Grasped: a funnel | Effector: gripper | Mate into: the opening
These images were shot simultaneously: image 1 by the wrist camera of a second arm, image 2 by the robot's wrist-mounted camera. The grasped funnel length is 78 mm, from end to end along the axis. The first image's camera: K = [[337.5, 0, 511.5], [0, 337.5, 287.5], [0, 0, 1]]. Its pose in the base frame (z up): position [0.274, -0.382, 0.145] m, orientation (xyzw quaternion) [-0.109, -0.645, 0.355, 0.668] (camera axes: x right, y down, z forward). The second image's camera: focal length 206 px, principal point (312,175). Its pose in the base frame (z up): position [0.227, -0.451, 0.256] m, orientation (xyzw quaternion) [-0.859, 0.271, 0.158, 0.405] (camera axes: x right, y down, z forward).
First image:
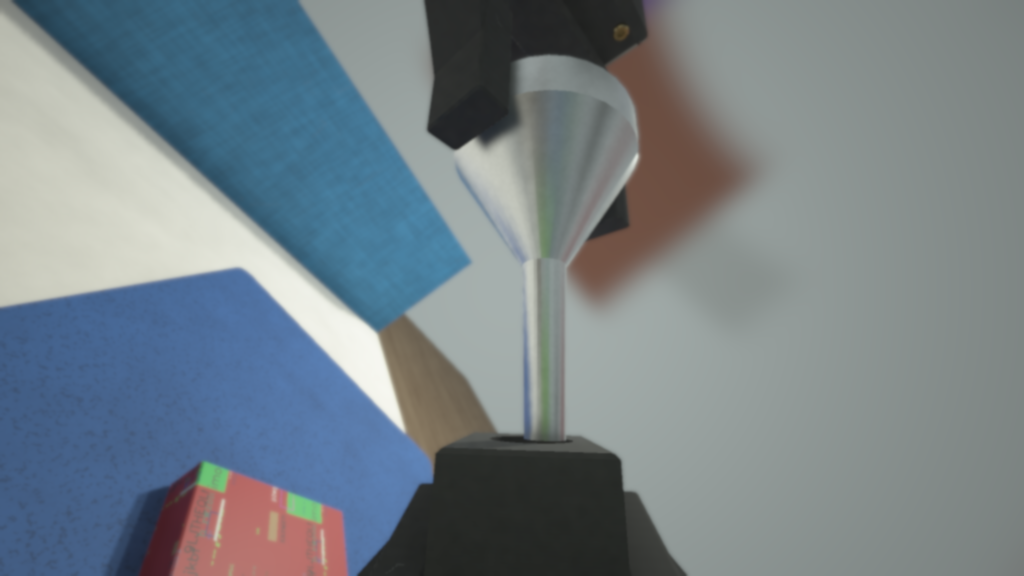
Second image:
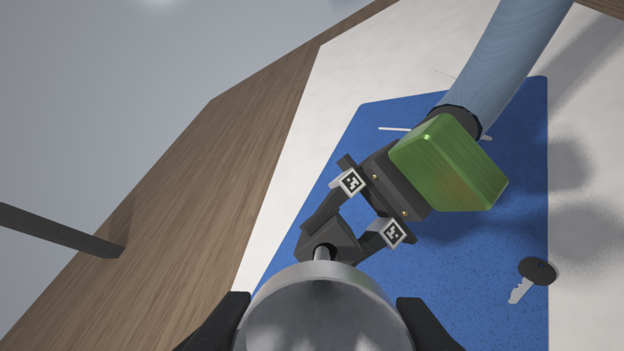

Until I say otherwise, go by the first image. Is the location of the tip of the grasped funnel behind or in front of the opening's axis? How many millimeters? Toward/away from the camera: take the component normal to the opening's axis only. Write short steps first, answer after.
The first image: leading end at (544,438), opening at (531,439)
The second image: leading end at (322,252), opening at (325,255)
Let g be the gap along the axis, d the offset away from the first image's camera, and s the offset to the right in the first image
s ≈ 2.9 mm
In the first image it looks 0.2 mm out along the axis: 1.0 g + 0.08 d = 0.2
In the second image it looks -2.1 mm across the axis (right is positive): -0.82 d - 0.57 s = -2.1
Solving: g = 0.2 mm, d = 0.5 mm
=> 0.5 mm behind
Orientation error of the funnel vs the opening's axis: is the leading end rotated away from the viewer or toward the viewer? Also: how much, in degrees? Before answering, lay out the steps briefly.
If it were straight, the funnel would be seen about 86° from end-on
It's seen about 85° from end-on
Its rear end leans 86 - 85 = 1° toward the viewer, so its leading end points away from the viewer
=> 1° away
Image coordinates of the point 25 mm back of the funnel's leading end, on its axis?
(544,322)
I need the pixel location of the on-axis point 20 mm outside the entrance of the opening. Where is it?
(531,343)
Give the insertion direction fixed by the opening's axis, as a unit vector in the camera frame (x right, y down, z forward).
[-0.03, 0.94, -0.33]
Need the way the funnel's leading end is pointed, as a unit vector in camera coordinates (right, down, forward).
[-0.03, 0.94, -0.33]
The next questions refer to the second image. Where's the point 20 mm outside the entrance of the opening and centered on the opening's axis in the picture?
(326,270)
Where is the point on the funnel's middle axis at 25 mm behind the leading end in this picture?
(322,271)
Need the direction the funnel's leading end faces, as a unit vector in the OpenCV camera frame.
[0.05, -0.01, 1.00]
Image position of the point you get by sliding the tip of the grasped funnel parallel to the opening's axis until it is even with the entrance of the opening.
(322,252)
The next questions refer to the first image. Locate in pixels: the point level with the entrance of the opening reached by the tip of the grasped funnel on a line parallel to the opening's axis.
(544,439)
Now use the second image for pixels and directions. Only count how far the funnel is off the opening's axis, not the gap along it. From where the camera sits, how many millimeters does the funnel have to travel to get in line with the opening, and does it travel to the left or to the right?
2.2 mm, to the right
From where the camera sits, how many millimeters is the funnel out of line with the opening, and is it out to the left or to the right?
2.2 mm, to the left
